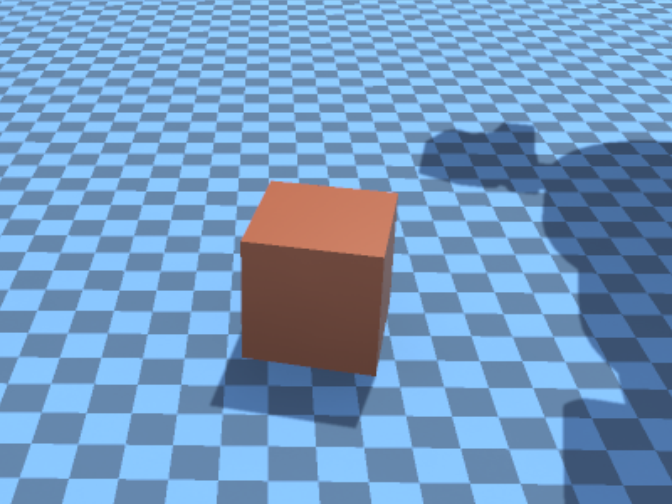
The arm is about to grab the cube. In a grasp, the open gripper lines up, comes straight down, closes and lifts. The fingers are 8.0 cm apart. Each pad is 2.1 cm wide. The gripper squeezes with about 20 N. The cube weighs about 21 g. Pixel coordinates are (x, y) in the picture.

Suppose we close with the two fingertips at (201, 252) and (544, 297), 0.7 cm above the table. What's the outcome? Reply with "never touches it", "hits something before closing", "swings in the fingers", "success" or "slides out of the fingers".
success
